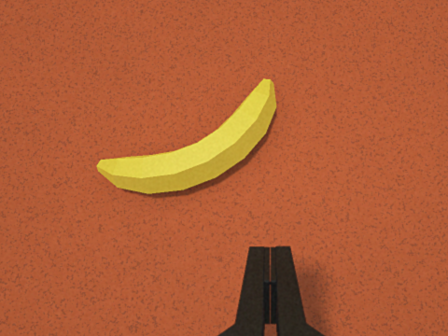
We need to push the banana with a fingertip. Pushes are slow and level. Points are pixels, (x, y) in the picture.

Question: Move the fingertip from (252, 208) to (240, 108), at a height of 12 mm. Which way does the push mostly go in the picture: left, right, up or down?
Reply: up

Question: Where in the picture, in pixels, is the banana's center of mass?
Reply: (201, 149)

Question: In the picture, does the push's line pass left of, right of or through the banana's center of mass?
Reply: Right of it

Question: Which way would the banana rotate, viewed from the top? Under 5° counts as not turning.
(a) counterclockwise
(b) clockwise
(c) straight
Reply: a
